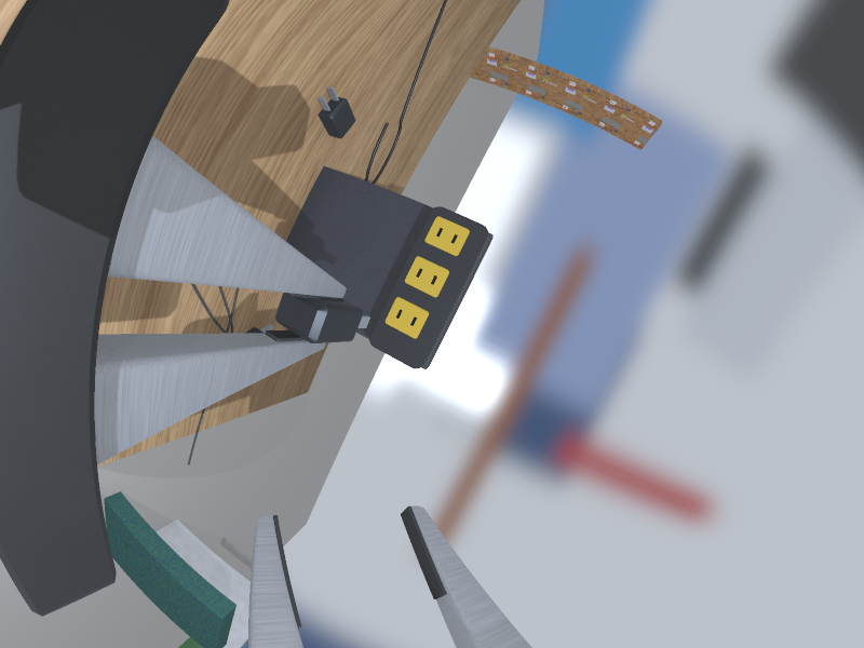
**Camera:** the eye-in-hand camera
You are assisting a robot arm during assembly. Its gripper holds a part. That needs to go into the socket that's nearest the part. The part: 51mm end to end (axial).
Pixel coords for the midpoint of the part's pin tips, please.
(358, 317)

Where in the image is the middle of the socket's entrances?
(406, 317)

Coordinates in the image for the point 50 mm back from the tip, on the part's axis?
(297, 313)

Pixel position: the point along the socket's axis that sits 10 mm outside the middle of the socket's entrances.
(403, 317)

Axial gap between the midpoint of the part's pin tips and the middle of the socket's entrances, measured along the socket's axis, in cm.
Unclear when looking along the axis: probably 6.90 to 9.70 cm. A look from the side would help.

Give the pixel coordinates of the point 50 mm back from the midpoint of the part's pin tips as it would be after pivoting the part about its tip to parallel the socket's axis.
(311, 317)

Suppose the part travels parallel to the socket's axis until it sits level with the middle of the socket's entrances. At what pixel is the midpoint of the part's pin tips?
(400, 317)

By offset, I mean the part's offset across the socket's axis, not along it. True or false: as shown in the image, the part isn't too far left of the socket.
False

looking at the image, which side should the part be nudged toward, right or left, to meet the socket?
right

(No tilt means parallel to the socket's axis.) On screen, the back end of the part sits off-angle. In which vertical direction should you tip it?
Down

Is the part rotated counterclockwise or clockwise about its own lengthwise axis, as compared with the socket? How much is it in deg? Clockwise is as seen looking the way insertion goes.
Counterclockwise, 3°

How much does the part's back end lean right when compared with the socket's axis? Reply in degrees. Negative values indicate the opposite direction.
-8

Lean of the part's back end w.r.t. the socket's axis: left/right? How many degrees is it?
Left, 8°
